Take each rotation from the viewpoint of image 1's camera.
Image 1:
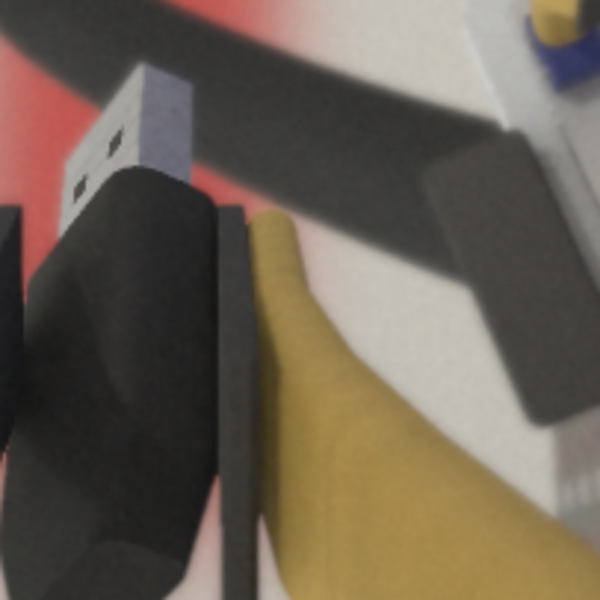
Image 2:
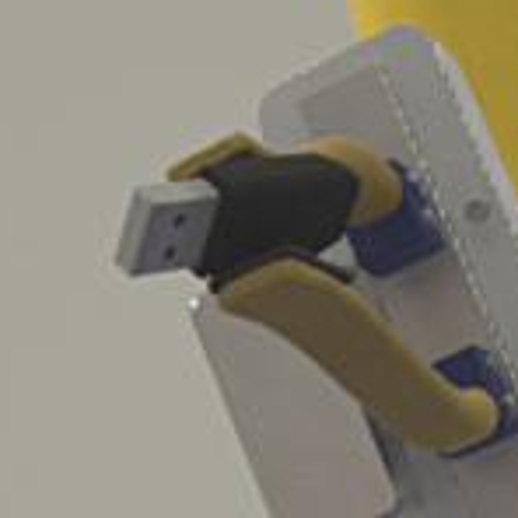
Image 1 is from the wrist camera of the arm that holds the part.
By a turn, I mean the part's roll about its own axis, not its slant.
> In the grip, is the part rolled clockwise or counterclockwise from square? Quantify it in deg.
clockwise, 31°
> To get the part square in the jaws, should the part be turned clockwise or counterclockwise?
counterclockwise
